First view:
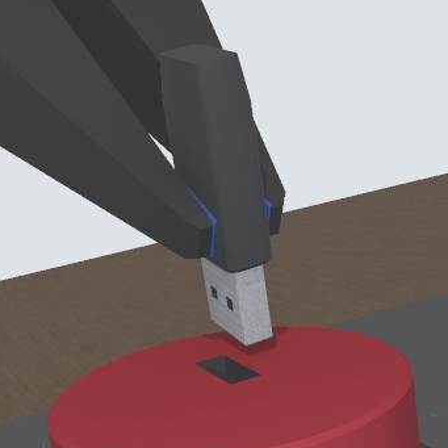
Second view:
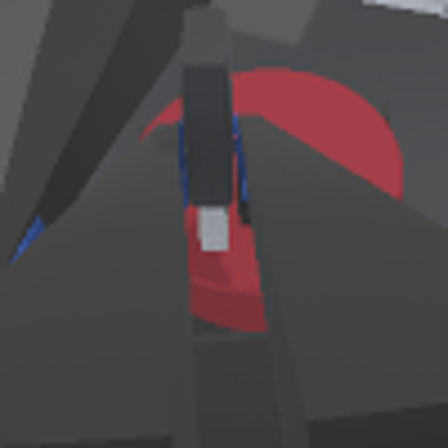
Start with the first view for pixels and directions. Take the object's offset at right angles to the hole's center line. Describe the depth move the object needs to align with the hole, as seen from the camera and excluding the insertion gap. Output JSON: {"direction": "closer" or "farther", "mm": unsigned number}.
{"direction": "closer", "mm": 9.0}
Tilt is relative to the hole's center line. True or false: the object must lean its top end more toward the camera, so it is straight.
False
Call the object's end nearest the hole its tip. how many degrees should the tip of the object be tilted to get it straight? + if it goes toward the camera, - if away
+9°
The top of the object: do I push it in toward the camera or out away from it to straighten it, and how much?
Out away from the camera, 9 degrees
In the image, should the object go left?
Yes
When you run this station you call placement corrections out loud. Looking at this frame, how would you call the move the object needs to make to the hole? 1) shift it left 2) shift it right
1
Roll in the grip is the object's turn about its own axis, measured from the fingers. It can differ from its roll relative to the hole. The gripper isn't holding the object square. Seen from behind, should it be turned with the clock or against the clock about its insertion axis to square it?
It should be turned against the clock.
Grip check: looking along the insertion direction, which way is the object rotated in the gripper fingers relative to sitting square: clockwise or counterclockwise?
Clockwise
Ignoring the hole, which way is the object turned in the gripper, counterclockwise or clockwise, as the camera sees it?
It's turned clockwise in the gripper.
